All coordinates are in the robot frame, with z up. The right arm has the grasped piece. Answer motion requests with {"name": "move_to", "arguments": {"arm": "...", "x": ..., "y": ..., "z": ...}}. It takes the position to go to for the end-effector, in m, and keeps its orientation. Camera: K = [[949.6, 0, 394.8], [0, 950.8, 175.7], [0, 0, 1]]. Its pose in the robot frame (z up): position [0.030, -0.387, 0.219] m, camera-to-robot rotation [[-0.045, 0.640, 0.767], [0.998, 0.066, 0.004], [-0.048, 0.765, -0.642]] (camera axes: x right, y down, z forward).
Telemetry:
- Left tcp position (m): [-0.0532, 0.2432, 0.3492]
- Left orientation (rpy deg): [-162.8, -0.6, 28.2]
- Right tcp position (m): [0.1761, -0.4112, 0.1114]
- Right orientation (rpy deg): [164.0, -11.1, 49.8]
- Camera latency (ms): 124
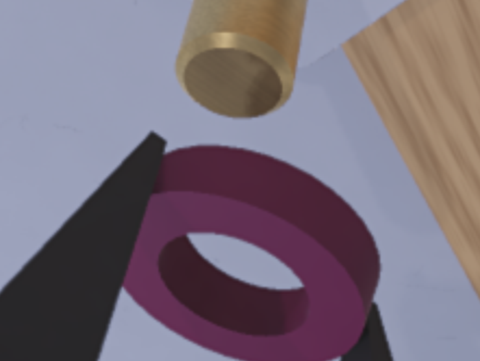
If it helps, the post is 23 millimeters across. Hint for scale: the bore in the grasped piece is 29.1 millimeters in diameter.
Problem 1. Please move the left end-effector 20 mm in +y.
{"name": "move_to", "arguments": {"arm": "left", "x": -0.0532, "y": 0.2632, "z": 0.3492}}
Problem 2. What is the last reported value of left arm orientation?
[-162.8, -0.6, 28.2]
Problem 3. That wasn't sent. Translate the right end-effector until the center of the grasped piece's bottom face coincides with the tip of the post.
{"name": "move_to", "arguments": {"arm": "right", "x": 0.1595, "y": -0.4179, "z": 0.0871}}
